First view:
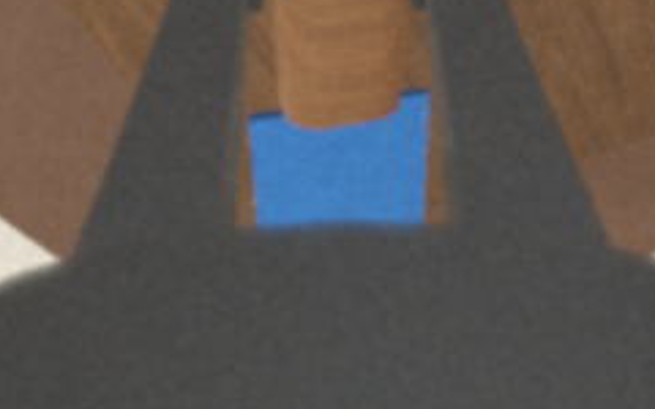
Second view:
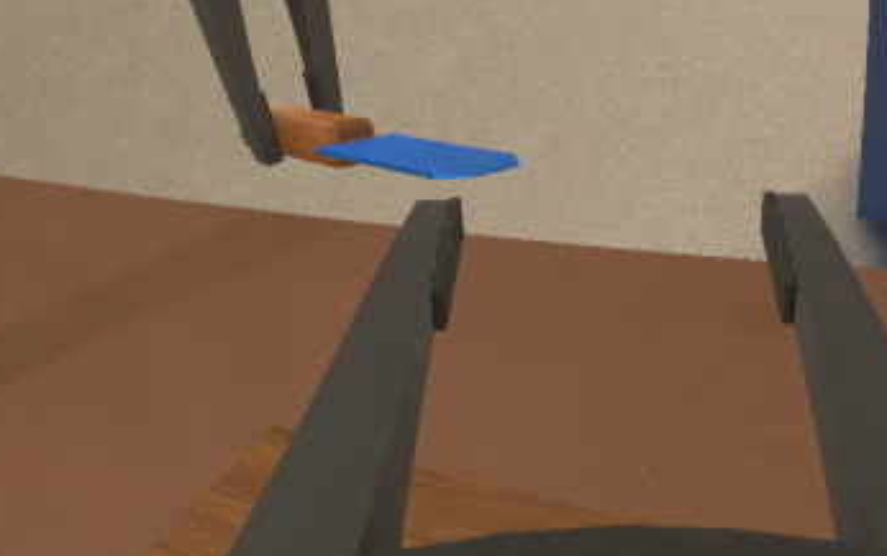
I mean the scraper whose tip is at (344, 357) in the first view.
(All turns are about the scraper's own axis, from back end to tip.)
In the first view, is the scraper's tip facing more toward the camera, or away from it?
away
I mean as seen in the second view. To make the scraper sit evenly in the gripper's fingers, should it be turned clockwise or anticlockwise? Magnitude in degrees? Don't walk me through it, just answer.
11.5 degrees anticlockwise
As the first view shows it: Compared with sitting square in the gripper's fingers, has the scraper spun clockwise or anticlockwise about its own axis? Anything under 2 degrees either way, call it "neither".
anticlockwise
